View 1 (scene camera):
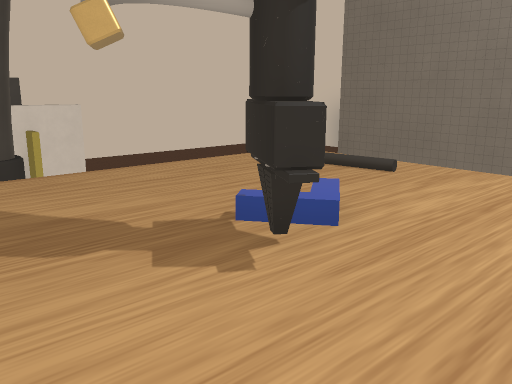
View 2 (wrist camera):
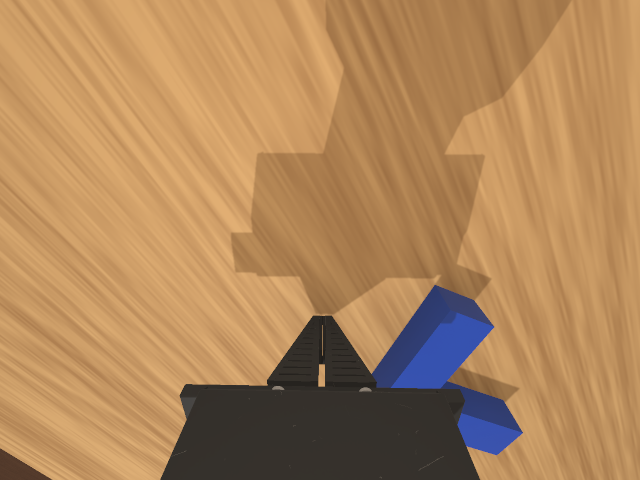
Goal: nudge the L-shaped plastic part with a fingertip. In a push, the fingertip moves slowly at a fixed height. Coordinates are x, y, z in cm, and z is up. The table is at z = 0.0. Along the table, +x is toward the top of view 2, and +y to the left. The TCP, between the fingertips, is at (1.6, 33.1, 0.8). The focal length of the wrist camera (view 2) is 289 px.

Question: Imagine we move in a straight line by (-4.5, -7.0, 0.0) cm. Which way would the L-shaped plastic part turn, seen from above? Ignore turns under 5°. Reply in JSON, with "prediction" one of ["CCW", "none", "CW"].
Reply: {"prediction": "none"}

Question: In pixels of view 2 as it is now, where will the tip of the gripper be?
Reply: (431, 379)

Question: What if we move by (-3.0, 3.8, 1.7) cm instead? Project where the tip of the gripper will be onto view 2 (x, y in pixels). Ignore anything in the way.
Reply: (255, 383)
